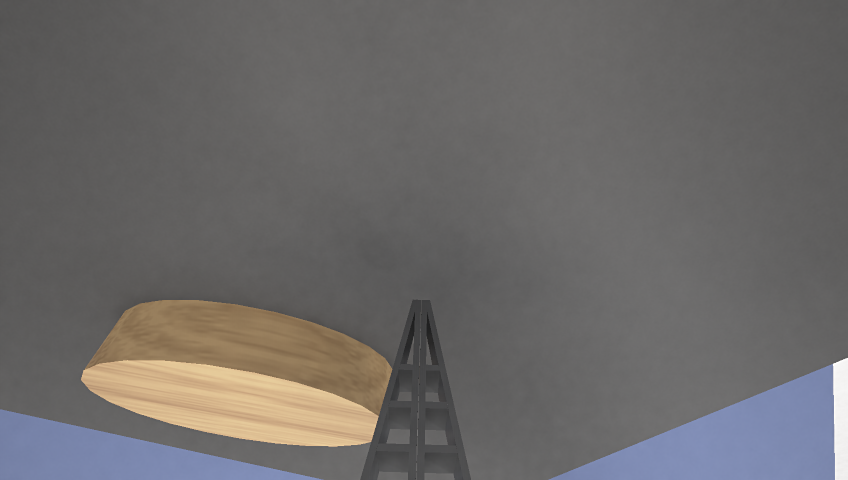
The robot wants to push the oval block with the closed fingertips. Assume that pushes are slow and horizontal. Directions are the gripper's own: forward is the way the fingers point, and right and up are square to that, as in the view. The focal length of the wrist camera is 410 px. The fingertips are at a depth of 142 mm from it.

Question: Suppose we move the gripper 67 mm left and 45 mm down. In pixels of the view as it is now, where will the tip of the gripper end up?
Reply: [259, 373]

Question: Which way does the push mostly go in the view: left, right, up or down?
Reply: left

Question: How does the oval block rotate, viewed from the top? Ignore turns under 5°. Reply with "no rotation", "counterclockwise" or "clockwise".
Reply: no rotation

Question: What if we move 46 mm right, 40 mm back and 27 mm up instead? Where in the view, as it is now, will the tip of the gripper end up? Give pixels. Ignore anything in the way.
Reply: [618, 381]

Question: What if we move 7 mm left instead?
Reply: [401, 310]
